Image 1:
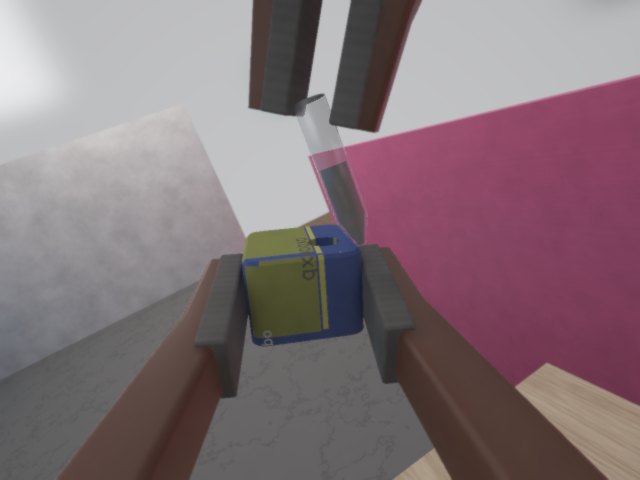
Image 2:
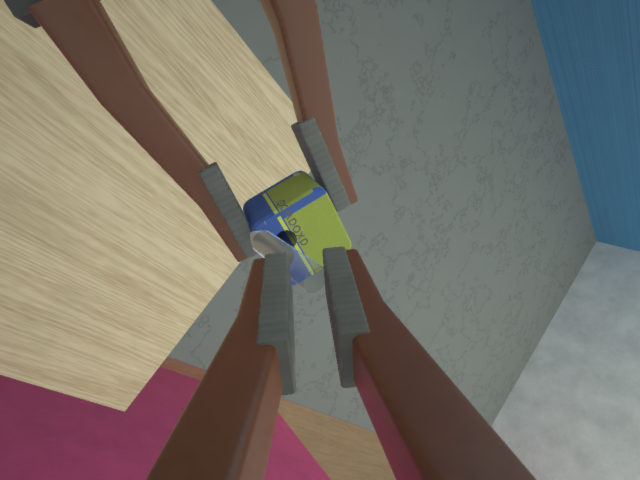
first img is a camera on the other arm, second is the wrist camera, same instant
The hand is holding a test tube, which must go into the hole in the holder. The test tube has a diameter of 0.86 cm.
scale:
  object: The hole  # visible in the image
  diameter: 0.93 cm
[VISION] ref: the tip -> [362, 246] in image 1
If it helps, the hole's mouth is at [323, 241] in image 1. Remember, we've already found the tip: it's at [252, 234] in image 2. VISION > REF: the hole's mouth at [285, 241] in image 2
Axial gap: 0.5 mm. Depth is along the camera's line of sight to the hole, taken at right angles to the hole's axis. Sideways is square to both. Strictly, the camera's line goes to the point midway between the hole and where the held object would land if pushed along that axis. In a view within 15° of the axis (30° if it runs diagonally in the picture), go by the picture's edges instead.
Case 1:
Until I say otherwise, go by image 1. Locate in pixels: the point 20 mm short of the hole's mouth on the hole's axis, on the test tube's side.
[318, 172]
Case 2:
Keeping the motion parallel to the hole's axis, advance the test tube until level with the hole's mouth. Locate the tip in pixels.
[362, 248]
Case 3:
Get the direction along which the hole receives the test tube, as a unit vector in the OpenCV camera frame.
[0.07, 0.96, 0.28]
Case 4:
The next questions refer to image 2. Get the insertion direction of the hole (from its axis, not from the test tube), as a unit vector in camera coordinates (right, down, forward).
[-0.33, -0.43, 0.84]
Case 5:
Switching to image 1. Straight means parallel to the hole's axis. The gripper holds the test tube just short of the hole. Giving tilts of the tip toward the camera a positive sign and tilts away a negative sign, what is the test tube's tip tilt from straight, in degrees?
+4.1°
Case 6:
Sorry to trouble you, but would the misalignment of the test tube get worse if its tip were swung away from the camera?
No
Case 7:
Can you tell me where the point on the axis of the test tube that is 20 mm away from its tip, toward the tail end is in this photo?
[336, 176]
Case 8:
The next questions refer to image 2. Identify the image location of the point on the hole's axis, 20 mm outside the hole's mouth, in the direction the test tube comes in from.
[300, 265]
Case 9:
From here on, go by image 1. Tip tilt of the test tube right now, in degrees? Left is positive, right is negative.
-17.2°
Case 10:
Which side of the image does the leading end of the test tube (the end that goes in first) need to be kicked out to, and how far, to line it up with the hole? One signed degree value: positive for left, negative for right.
17.2°
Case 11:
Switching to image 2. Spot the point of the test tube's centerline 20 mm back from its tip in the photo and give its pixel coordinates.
[280, 254]
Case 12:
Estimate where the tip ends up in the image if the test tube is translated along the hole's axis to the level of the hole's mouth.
[252, 233]
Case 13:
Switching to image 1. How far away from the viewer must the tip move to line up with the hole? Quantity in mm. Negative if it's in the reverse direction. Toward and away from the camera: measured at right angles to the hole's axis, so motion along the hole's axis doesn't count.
8.3
